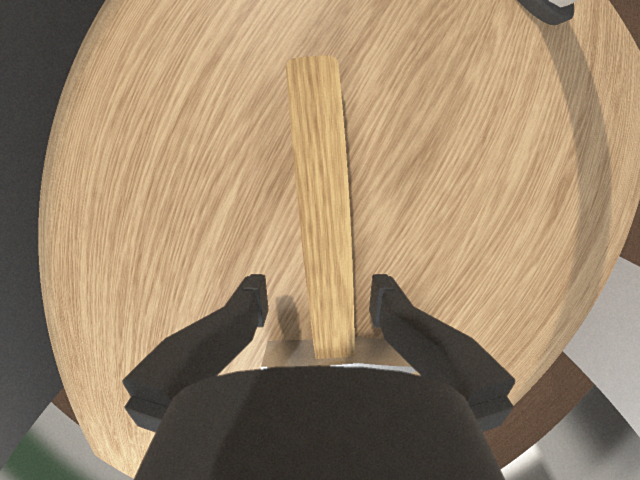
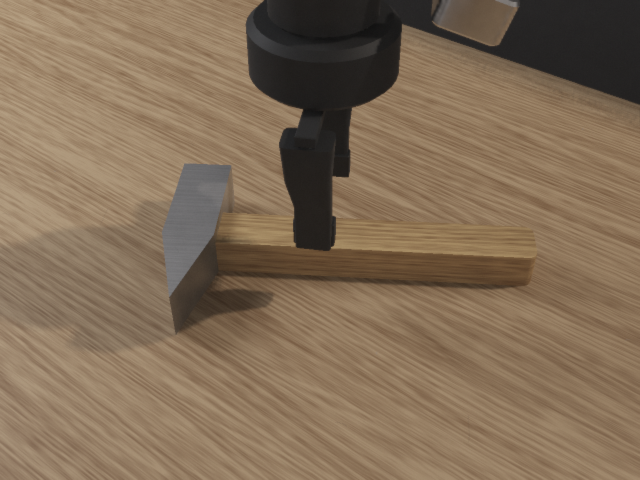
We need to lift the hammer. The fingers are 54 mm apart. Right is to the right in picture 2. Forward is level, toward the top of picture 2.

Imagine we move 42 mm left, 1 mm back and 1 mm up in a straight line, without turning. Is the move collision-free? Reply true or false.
true
